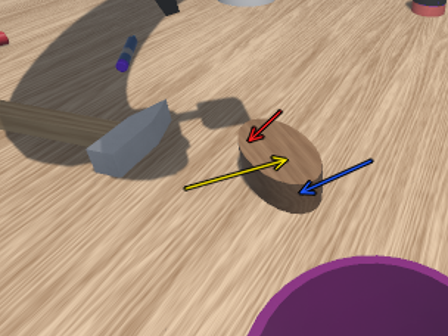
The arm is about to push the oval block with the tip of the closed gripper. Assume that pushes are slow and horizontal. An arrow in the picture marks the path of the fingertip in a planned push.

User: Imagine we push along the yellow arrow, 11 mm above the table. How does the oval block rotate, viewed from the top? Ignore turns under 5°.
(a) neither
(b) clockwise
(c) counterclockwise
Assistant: b
